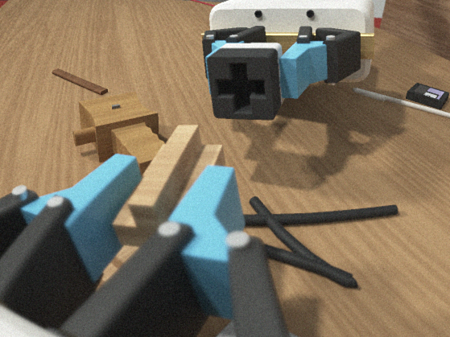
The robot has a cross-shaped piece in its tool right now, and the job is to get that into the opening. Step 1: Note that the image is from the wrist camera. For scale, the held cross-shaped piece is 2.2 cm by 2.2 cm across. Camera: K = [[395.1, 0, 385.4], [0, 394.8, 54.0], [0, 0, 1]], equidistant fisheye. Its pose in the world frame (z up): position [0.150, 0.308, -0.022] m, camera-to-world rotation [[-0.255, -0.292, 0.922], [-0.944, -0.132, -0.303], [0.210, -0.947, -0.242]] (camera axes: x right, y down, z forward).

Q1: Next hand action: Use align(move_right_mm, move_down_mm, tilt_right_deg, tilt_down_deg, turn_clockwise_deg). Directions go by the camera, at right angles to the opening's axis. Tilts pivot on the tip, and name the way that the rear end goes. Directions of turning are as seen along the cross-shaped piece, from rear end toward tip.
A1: align(3.6, -6.4, -6, -1, 0)

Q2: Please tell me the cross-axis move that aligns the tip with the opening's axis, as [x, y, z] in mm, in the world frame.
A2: [-0.5, -2.1, 7.0]

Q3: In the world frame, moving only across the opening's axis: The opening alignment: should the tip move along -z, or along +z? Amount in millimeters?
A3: +z, 7.0 mm

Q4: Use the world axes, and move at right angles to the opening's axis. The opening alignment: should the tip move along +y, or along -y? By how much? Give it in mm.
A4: -y, 2.1 mm

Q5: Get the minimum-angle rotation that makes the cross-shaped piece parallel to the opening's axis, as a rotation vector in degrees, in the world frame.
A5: [0, 0, -7]

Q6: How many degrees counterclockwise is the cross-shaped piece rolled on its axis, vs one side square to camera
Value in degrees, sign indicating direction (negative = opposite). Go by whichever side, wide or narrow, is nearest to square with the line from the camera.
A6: +35

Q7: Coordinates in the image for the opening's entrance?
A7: (240, 88)

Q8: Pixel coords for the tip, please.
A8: (194, 153)

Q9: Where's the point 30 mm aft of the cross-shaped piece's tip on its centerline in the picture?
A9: (167, 207)

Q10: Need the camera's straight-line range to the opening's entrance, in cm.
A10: 17.7 cm

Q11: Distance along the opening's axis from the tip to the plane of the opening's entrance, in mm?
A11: 47.3 mm

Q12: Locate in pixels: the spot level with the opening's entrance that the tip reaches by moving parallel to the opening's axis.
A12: (234, 102)

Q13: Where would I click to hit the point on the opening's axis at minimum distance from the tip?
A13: (199, 137)

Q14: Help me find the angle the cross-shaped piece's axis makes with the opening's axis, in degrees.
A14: 7°
